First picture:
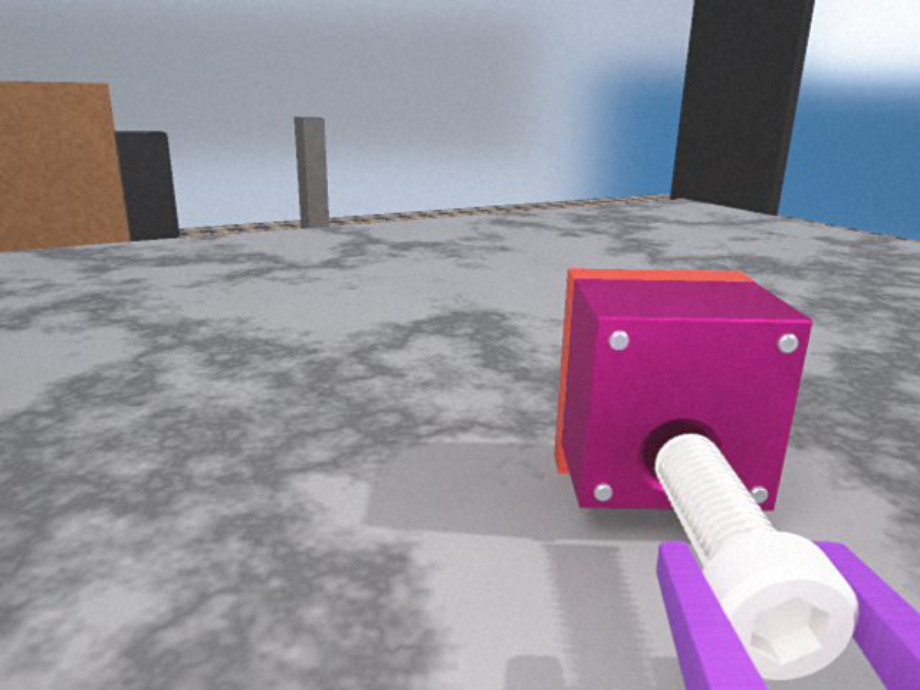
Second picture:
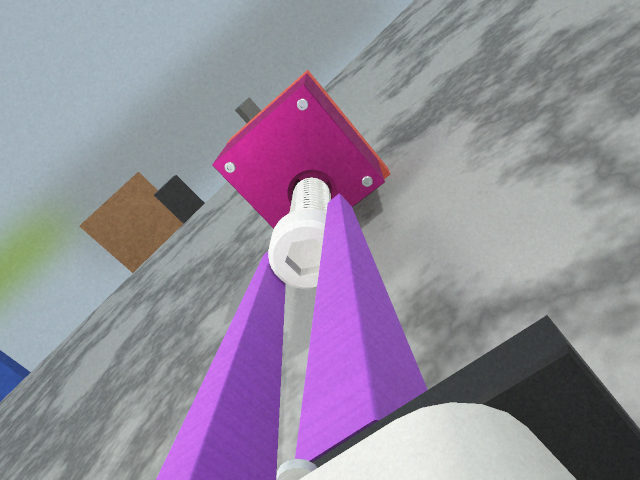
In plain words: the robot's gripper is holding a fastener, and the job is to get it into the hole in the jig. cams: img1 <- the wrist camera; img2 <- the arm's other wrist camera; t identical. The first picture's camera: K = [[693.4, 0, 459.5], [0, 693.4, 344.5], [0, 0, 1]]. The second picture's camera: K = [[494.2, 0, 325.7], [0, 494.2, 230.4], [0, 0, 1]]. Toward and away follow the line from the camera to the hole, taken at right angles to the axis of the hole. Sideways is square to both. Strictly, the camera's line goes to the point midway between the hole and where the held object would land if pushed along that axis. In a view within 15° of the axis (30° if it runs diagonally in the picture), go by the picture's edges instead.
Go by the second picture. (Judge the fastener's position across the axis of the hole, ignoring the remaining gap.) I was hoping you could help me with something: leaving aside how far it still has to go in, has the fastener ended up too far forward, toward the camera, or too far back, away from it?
forward
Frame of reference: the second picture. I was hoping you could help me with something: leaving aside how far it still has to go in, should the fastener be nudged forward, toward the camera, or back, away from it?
back
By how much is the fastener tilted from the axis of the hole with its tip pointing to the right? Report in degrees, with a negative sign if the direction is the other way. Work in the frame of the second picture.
0
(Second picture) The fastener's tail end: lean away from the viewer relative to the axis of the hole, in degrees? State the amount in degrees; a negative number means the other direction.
0
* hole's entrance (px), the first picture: [679, 456]
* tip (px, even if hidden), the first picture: [686, 461]
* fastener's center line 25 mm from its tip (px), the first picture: [722, 520]
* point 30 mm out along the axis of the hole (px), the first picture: [721, 527]
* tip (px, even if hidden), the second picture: [311, 194]
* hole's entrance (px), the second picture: [312, 193]
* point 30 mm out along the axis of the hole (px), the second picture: [310, 221]
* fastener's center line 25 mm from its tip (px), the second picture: [310, 218]
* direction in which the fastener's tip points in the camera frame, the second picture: [0.00, -0.41, 0.91]
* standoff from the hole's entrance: 3.8 mm
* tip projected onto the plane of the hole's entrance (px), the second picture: [312, 191]
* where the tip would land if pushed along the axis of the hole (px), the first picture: [681, 453]
